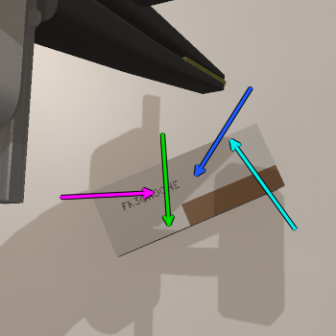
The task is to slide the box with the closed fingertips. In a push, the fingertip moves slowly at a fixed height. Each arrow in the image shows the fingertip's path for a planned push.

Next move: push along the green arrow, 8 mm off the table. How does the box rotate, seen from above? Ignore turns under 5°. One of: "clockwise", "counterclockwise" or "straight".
counterclockwise
